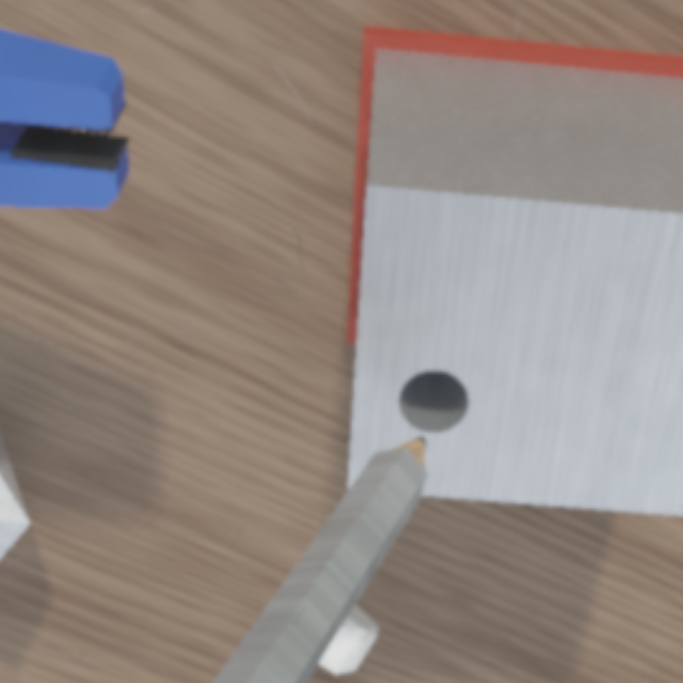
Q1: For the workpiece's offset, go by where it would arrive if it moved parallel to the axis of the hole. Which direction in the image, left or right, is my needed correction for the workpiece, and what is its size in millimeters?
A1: Right, 1.9 mm
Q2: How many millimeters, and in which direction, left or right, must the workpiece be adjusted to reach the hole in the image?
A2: 1.9 mm, right
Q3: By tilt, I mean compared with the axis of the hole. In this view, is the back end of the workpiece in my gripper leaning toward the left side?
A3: Yes
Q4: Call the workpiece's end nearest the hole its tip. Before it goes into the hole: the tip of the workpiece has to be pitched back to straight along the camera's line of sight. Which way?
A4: Toward the lens
